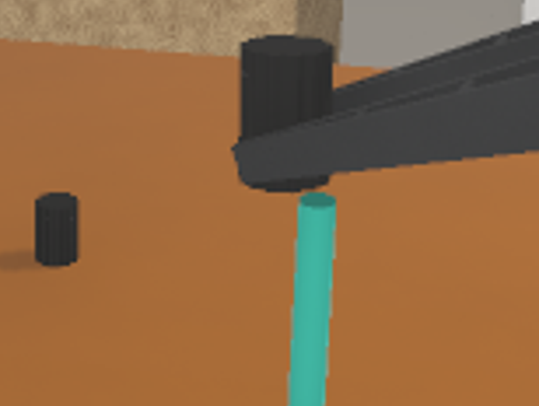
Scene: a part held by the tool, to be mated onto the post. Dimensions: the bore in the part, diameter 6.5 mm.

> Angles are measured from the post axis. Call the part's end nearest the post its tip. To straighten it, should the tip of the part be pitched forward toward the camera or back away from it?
The tip should be pitched back away from the camera.
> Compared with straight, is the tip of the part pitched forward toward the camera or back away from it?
The tip is pitched forward toward the camera.
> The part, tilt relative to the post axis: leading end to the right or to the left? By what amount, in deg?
2° right
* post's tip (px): (317, 200)
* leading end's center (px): (284, 178)
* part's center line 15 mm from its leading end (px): (285, 89)
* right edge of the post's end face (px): (336, 201)
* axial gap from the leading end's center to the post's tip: 2.6 mm
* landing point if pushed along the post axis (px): (283, 193)
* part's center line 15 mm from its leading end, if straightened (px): (288, 91)
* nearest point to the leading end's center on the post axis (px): (318, 185)
